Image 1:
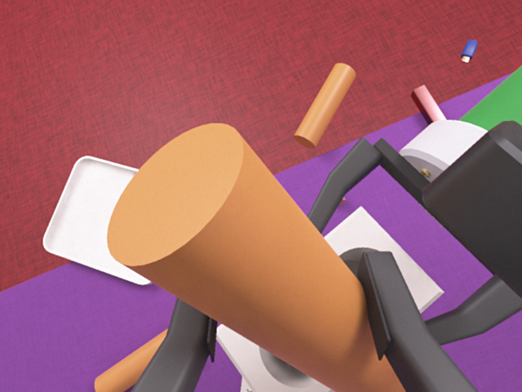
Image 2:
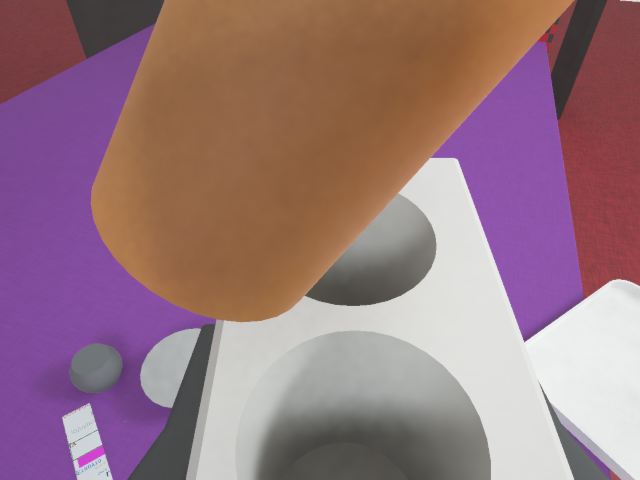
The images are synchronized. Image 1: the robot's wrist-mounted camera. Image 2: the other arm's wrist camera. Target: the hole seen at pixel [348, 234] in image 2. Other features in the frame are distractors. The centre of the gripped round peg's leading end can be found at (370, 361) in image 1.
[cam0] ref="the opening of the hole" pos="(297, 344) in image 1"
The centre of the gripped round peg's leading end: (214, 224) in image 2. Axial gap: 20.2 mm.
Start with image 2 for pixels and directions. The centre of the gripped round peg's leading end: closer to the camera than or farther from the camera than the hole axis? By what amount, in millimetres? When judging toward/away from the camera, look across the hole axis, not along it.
16.6 mm closer
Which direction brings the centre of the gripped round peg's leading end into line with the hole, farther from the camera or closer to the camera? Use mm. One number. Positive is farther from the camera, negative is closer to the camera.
16.6
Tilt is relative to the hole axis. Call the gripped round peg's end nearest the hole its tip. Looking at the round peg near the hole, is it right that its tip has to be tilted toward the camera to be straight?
No
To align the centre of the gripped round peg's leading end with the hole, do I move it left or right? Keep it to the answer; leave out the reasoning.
Right
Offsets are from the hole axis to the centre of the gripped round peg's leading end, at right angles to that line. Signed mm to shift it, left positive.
-20.5 mm
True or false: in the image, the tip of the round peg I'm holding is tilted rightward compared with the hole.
False
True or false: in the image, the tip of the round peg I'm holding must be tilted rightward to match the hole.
True
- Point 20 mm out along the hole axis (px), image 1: (296, 349)
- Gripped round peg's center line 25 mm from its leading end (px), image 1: (344, 338)
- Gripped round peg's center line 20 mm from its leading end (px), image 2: (295, 98)
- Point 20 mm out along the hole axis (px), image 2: (354, 146)
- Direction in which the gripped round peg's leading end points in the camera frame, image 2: [-0.55, 0.65, 0.53]
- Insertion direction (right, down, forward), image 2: [0.00, 0.69, 0.72]
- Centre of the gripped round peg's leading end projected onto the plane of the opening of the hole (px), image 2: (236, 314)
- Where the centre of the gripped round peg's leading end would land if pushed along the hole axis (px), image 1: (362, 354)
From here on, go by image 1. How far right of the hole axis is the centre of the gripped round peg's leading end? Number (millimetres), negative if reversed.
26.1
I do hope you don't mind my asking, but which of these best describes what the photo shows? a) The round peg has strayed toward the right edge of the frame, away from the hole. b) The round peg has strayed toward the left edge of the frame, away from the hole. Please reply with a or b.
a
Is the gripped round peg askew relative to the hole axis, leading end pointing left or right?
Right
